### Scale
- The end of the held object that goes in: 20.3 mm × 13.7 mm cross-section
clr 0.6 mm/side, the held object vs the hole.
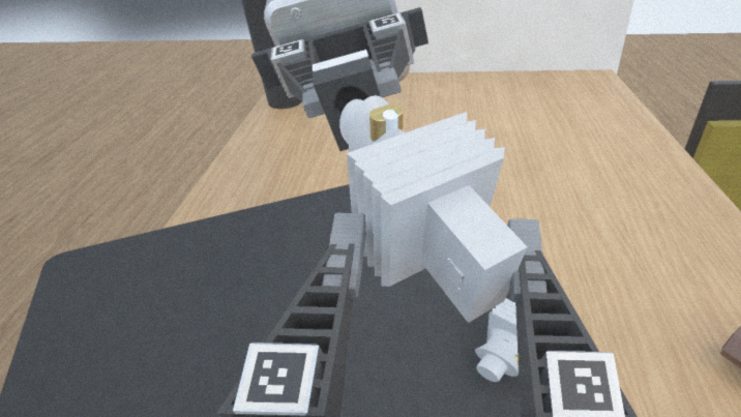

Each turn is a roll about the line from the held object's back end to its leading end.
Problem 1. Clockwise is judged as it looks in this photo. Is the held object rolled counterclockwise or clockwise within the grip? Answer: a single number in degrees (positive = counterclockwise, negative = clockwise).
-5.2
